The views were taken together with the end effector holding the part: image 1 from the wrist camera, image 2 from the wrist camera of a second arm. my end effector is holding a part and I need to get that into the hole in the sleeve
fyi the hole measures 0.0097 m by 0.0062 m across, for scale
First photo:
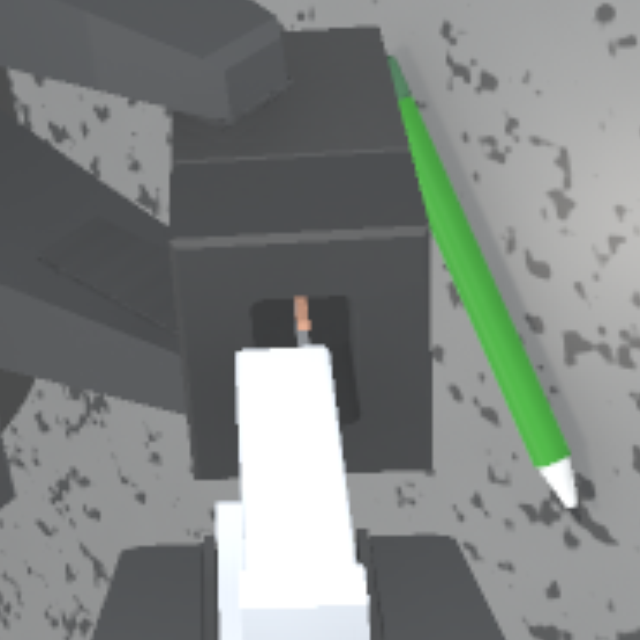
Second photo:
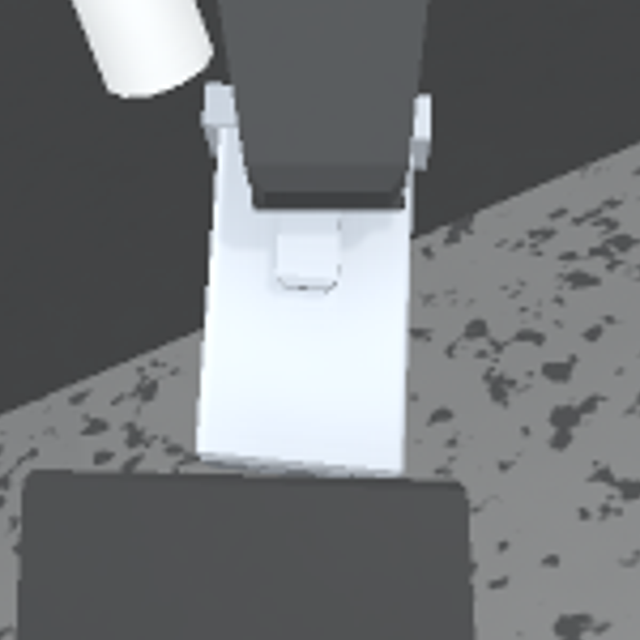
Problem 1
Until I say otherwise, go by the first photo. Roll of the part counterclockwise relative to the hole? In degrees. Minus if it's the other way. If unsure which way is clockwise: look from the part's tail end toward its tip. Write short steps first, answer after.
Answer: Across its tip, its midline runs from (238, 402) to (331, 397)
Matched to the hole, that would run from (238, 402) to (331, 397)
So it's rolled about 0°
Answer: 0
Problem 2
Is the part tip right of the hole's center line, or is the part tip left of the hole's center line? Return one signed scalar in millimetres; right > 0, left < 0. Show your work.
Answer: Tip at (285, 399), hole at (306, 363)
Gap along the axis ≈ 0.5 mm
Pushed straight in, it lands at (284, 394)
Its miss has a component of 24.3 px left
Scale that way ≈ 16.81 px/mm
Offset = 24.3 / 16.81 = 1.4 mm
Answer: -1.4
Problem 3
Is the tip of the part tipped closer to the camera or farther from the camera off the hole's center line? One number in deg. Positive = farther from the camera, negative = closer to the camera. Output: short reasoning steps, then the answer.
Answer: Tip at (285, 399)
10 mm back along its center line: (297, 549)
If it were straight, that would be at (296, 540)
The difference has a component of 9.8 px farther from the camera
At about 13.86 px/mm, that's 9.8 / 13.86 = 0.7 mm
Its tail end leans asin(0.7 / 10) = 4° that way, so its tip points closer to the camera
Answer: -4
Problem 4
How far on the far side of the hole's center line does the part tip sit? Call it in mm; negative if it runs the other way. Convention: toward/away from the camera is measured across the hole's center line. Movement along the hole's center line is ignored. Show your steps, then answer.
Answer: The first photo: tip at (285, 399), hole at (306, 363)
The second photo: tip at (299, 473), hole at (251, 484)
Let g be the gap along the axis, d the offset away from the first photo's camera, and s the offset to the right in the first photo
s ≈ -1.4 mm
In the first photo it looks 1.9 mm out along the axis: 0.68 g + 0.74 d + 0.01 s = 1.9
In the second photo it looks 0.5 mm out along the axis: 1.0 g - 0.05 s = 0.5
Solving: g = 0.4 mm, d = 2.2 mm
Answer: 2.2
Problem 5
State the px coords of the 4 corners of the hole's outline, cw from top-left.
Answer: (248, 300), (356, 295), (361, 424), (258, 429)
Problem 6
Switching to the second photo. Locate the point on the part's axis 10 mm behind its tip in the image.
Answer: (311, 249)
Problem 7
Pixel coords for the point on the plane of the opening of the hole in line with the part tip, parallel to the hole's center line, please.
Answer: (299, 483)
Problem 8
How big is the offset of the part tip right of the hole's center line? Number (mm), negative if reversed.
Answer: 2.2
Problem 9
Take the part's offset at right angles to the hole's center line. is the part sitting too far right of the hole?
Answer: yes
